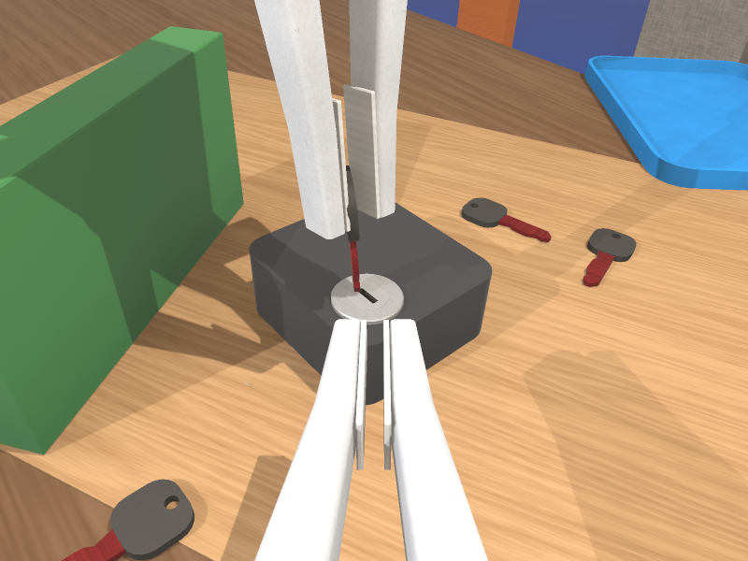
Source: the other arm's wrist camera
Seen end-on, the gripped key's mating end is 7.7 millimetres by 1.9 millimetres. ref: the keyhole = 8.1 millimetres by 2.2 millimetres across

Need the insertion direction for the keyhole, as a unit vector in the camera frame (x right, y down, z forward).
[-0.04, 0.77, 0.63]

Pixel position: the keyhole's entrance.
(367, 295)

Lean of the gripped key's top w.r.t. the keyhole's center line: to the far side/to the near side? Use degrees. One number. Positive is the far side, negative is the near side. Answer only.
-4

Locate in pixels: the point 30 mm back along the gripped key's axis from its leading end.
(349, 214)

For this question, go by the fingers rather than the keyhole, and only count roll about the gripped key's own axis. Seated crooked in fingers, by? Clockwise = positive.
+32°

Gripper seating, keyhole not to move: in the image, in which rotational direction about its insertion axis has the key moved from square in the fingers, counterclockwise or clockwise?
Clockwise

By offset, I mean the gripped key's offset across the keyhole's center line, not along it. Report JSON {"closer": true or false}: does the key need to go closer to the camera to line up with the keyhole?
{"closer": true}

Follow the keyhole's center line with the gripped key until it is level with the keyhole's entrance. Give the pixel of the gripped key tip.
(356, 291)

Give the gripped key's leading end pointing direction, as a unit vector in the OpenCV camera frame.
[0.04, 0.73, 0.68]

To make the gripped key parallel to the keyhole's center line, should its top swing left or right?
Right

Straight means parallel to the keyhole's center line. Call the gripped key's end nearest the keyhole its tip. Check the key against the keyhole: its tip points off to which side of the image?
Right

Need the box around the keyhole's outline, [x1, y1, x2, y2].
[356, 287, 378, 303]

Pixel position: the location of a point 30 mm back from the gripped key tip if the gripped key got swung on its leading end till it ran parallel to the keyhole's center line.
(358, 209)

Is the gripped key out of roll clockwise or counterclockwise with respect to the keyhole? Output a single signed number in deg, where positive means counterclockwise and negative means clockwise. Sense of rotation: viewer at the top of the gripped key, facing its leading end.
-32

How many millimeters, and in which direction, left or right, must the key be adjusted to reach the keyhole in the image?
3 mm, right

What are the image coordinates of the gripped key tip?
(356, 289)

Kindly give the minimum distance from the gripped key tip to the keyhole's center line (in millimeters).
4 mm
